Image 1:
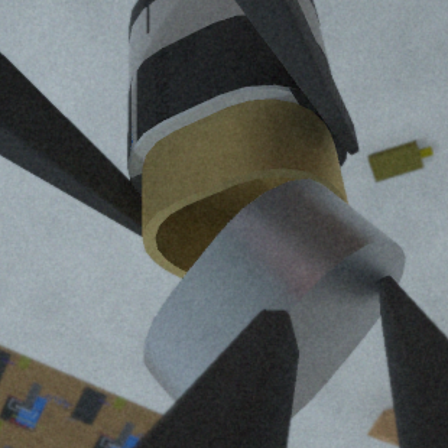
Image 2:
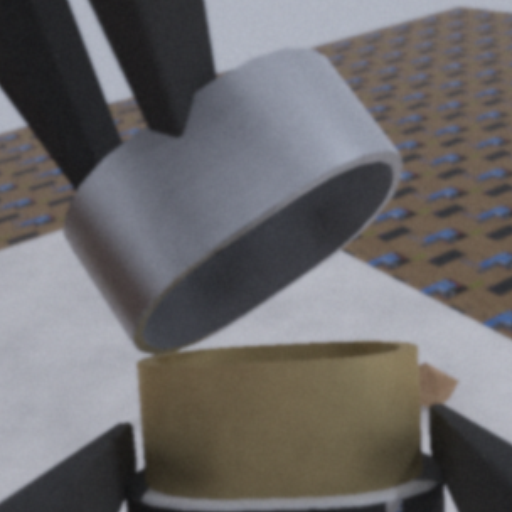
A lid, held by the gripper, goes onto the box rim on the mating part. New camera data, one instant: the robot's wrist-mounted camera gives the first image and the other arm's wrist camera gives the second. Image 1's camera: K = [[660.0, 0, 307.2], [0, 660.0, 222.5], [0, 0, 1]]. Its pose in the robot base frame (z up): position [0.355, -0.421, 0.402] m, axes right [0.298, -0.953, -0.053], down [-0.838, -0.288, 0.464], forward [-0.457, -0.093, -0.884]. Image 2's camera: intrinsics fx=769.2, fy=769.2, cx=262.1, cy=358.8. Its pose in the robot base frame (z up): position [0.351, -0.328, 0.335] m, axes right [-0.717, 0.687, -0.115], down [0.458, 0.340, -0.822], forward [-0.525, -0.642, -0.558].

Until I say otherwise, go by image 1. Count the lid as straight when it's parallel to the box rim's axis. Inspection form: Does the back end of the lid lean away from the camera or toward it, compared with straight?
The back end leans 2.4° toward the camera.
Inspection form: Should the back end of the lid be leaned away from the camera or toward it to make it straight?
The back end should be leaned 2.4° away from the camera.
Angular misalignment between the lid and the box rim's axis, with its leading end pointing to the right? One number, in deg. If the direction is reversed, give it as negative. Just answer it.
-34.7
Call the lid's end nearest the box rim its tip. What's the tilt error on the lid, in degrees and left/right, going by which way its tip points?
34.7° left
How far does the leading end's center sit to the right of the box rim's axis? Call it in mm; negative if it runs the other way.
-1.8
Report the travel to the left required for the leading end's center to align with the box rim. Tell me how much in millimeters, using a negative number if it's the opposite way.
-1.8
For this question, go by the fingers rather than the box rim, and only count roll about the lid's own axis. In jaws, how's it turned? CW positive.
-23.4°
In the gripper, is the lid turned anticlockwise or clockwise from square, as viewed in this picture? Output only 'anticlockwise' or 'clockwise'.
anticlockwise
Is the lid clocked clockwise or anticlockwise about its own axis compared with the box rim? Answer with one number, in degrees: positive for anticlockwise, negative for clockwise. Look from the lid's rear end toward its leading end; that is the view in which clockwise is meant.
5.2
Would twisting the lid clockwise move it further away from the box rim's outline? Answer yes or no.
No
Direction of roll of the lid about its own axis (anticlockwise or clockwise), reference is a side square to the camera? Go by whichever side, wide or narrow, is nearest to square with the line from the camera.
Anticlockwise
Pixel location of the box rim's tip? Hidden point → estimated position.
[247, 232]
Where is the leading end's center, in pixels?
[246, 283]
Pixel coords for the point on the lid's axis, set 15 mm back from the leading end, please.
[288, 323]
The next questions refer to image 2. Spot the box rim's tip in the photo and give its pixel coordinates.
[277, 352]
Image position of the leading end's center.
[271, 262]
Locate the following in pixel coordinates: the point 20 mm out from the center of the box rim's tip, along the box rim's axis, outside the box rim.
[271, 248]
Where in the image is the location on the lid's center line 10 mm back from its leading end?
[242, 220]
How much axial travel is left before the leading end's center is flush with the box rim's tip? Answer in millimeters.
17.3 mm
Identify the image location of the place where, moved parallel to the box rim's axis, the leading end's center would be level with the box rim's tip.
[276, 353]
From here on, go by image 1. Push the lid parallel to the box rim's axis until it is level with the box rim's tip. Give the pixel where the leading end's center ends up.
[240, 225]
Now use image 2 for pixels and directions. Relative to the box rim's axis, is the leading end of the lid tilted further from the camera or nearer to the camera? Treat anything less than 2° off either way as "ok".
Nearer
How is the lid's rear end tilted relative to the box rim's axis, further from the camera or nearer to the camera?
Further
